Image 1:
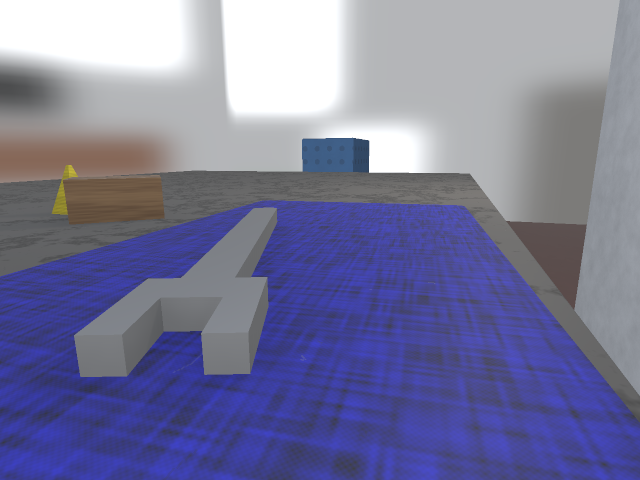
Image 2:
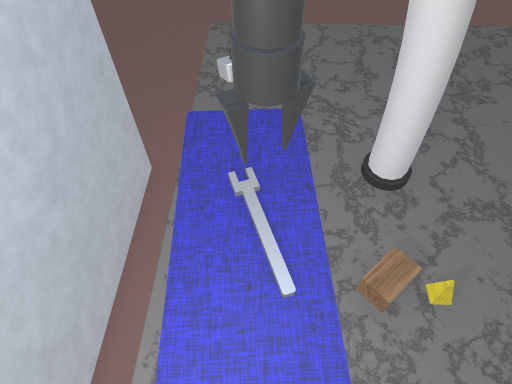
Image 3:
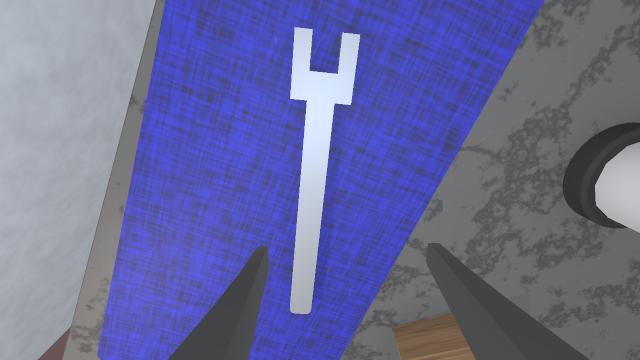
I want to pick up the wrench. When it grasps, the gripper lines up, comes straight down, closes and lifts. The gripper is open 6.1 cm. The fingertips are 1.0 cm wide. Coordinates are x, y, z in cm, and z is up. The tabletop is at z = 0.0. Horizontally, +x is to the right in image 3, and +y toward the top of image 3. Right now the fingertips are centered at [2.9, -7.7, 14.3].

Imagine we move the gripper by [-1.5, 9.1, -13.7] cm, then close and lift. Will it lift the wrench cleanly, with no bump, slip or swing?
No.

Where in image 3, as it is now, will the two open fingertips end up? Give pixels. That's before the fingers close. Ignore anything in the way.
[272, 41] and [354, 39]
